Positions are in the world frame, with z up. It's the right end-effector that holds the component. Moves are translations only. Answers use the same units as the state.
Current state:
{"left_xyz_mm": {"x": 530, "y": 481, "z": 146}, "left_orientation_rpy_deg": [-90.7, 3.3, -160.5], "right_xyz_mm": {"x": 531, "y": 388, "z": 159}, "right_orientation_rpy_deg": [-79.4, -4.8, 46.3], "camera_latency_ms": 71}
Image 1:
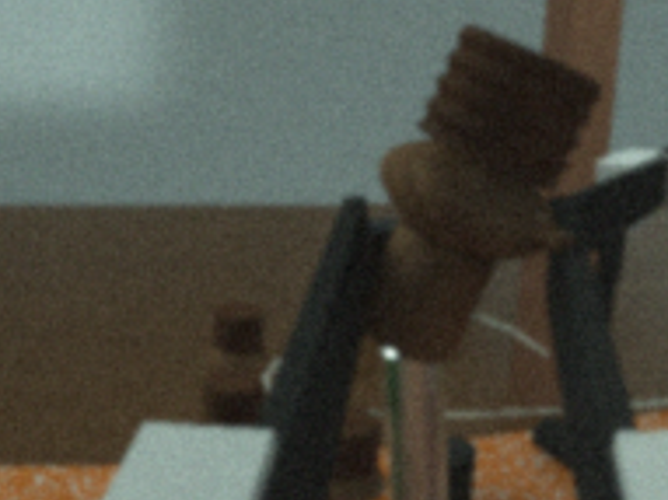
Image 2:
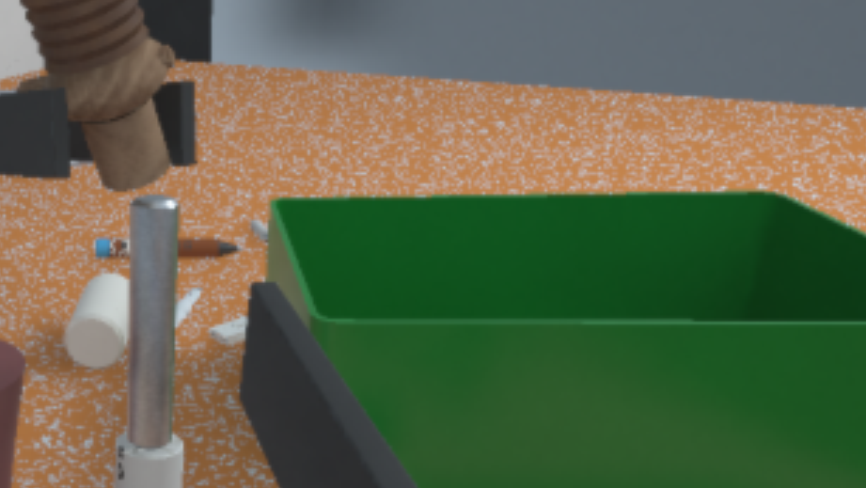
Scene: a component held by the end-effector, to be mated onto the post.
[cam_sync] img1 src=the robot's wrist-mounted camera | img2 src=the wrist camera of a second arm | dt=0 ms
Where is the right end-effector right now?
{"x": 531, "y": 388, "z": 159}

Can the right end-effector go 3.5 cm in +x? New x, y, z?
{"x": 566, "y": 388, "z": 159}
